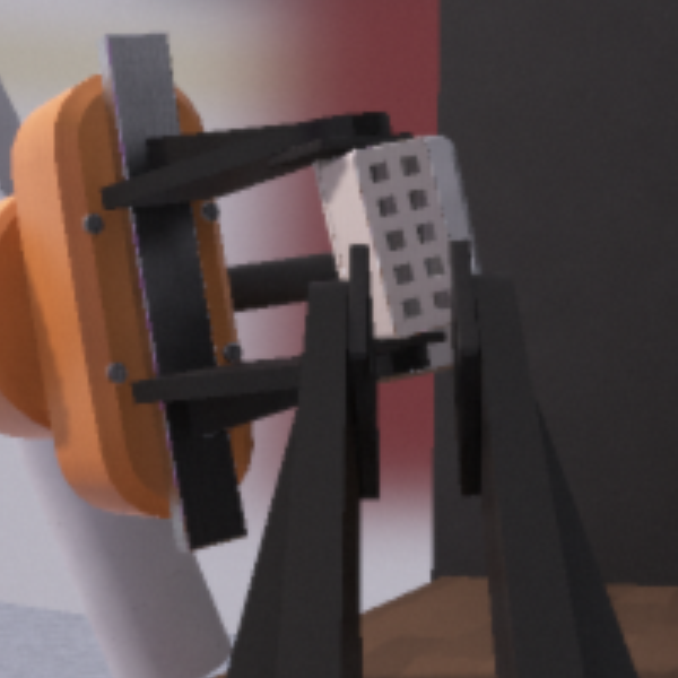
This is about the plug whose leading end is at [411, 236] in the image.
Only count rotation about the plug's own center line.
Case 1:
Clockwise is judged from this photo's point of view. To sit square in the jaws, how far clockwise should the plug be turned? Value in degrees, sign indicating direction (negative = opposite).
+4
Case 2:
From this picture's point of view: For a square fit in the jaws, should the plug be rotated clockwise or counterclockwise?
Clockwise
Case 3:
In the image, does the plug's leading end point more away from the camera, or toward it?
Toward
